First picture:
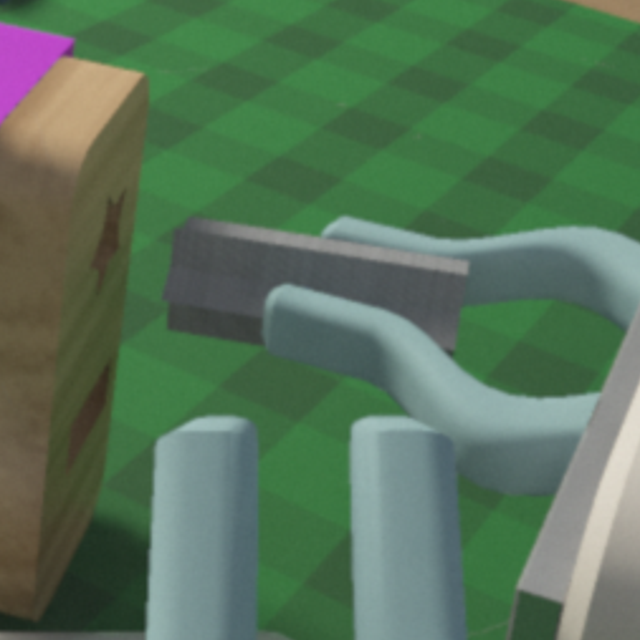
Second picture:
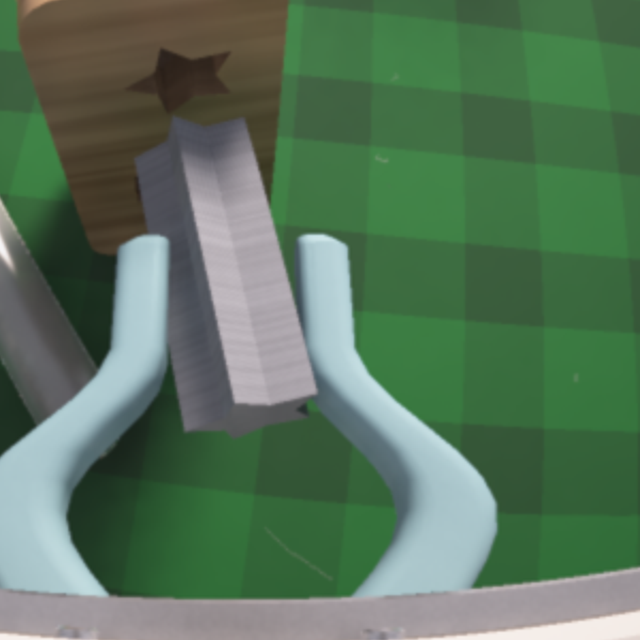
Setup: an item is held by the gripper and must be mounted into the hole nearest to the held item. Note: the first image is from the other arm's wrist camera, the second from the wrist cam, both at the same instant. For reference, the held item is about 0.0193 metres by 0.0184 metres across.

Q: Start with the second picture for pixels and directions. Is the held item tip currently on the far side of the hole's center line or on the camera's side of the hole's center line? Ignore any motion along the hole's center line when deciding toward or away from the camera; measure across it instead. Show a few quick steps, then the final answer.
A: The second picture: tip at [195, 147], hole at [183, 80]
The first picture: tip at [175, 270], hole at [108, 238]
Let g be the gap along the axis, d the offset away from the second picture's camera, and s the offset to the right in the second picture
s ≈ -0.1 mm
In the second picture it looks 11.3 mm out along the axis: 0.82 g + 0.58 d = 11.3
In the first picture it looks 2.5 mm across the axis (down is positive): 0.83 d - 0.55 s = 2.5
Solving: g = 11.7 mm, d = 2.9 mm
Answer: Far side
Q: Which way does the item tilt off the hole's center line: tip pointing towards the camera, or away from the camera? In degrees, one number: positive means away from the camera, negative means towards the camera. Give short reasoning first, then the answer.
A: Tip at [195, 147]
30 mm back along its center line: [232, 312]
If it were straight, that would be at [226, 317]
The difference has a component of 3.9 px towards the camera
At about 2.17 px/mm, that's 3.9 / 2.17 = 1.8 mm
Its back end leans asin(1.8 / 30) = 3° that way, so its tip points away from the camera
Answer: 3
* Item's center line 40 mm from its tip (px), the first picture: [418, 311]
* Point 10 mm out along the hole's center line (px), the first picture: [167, 252]
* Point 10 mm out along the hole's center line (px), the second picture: [192, 129]
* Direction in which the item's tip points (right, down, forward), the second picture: [-0.17, -0.82, 0.54]
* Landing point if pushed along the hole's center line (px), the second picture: [184, 90]
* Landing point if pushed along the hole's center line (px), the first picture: [107, 254]
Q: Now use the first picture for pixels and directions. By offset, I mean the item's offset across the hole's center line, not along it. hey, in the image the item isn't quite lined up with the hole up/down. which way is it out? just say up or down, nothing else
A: down
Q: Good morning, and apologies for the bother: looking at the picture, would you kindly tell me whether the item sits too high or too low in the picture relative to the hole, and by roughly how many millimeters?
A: Too low, by 2.5 mm
